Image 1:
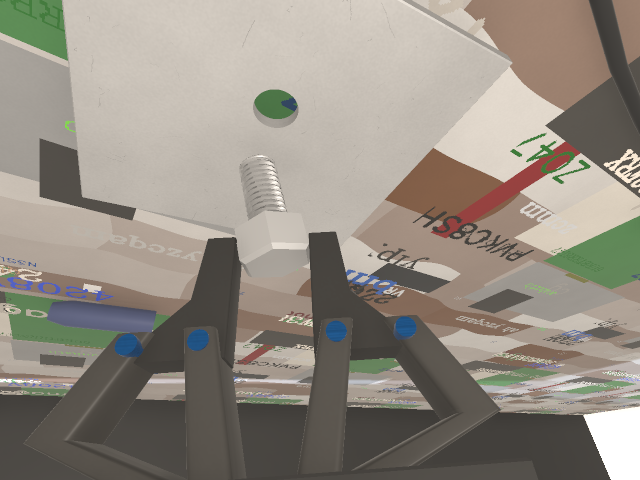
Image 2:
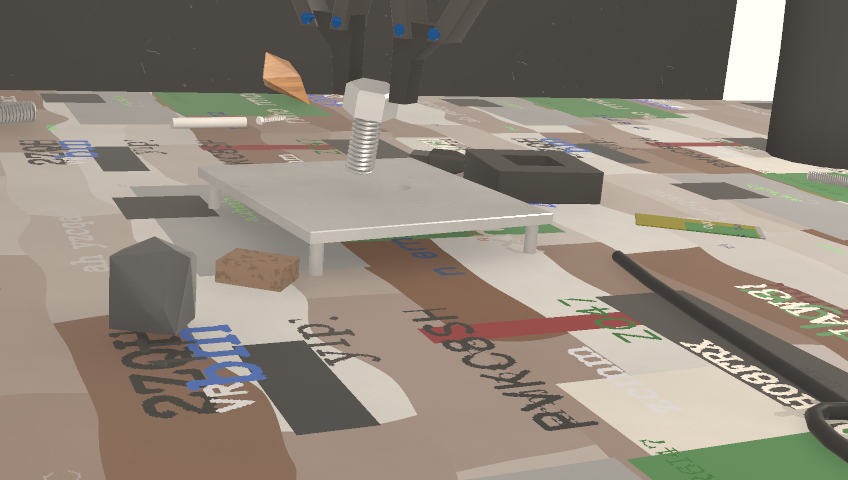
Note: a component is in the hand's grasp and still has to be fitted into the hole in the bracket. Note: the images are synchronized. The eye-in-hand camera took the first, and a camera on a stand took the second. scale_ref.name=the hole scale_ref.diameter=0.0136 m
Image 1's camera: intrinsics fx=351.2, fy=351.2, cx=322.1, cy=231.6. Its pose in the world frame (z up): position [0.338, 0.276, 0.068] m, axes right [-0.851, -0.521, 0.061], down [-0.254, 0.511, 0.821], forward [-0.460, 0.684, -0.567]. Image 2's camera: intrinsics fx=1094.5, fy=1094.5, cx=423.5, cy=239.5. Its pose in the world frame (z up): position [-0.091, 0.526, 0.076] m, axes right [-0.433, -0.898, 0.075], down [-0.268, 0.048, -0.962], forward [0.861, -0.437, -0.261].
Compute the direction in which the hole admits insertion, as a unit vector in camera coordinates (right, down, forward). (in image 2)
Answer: [-0.08, 0.96, 0.26]
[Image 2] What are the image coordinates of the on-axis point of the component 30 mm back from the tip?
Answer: (371, 99)
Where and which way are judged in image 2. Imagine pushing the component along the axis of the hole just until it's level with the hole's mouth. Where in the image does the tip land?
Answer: (358, 188)
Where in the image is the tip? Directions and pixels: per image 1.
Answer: (257, 166)
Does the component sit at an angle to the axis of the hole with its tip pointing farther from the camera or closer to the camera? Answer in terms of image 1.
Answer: Closer
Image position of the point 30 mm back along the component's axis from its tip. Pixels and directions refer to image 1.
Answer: (274, 246)
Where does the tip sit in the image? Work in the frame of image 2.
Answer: (359, 169)
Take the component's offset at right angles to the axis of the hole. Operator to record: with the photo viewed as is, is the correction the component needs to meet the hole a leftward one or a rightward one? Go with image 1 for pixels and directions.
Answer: Rightward
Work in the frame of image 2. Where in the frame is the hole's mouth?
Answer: (394, 186)
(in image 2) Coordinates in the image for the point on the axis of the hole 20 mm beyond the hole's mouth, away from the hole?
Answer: (397, 139)
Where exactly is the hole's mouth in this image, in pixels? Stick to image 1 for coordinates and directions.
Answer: (275, 109)
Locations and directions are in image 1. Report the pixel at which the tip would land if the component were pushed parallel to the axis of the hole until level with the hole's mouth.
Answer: (258, 149)
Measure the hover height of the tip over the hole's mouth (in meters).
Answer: 0.0081 m
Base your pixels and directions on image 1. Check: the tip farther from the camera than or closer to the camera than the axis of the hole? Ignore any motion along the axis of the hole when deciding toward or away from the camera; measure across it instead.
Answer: Farther
